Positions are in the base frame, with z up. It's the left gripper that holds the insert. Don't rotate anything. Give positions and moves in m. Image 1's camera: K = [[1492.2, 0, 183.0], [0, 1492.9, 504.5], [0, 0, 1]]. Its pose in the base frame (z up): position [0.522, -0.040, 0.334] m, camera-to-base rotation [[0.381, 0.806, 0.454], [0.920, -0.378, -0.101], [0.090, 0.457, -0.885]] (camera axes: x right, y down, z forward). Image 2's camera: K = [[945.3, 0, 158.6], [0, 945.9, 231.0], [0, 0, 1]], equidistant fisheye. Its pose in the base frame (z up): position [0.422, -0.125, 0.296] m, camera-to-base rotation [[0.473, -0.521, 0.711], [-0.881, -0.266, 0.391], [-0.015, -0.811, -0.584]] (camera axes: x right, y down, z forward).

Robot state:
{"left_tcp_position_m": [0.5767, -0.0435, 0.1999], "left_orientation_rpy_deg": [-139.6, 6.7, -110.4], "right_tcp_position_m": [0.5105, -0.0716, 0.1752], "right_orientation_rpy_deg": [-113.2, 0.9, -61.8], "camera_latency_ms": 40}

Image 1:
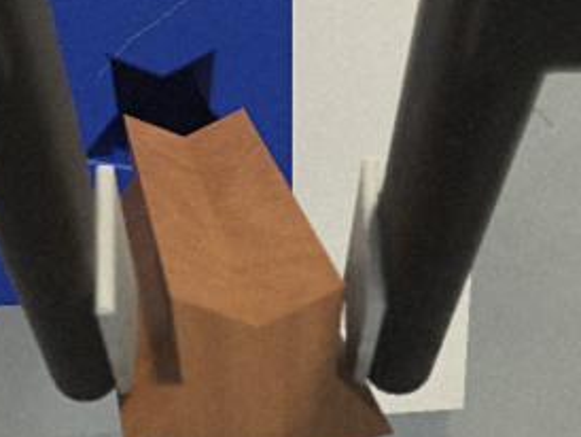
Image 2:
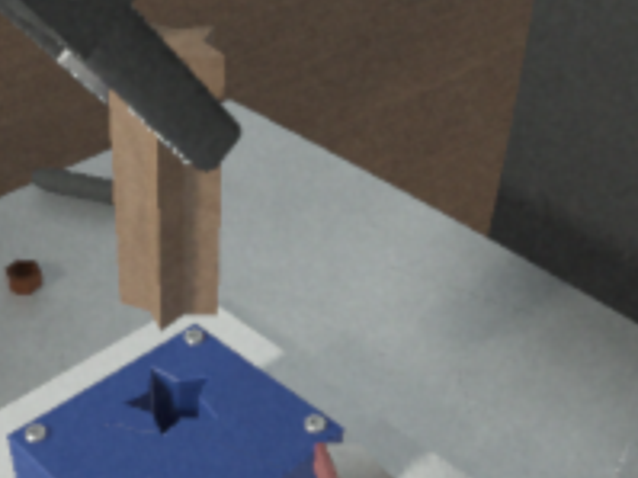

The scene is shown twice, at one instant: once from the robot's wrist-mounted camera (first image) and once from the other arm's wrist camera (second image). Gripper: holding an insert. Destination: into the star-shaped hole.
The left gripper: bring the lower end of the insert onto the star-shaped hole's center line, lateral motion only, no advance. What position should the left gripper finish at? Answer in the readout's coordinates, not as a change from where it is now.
[0.5767, -0.0435, 0.1999]
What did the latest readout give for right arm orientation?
[-113.2, 0.9, -61.8]
